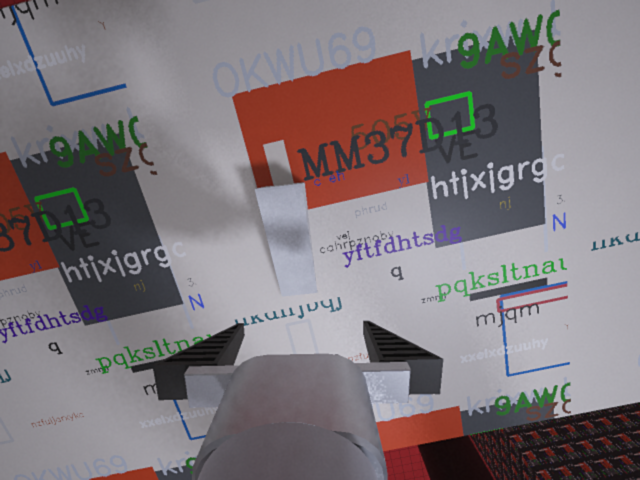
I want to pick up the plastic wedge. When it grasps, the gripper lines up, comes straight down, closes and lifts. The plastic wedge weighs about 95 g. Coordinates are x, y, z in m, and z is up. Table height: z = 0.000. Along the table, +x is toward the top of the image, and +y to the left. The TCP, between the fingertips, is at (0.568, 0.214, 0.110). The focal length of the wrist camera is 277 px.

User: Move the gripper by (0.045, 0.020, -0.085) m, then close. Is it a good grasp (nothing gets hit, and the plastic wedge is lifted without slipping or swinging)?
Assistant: Yes.

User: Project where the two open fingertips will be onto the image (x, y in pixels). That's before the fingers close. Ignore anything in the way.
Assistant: (242, 231) and (326, 230)
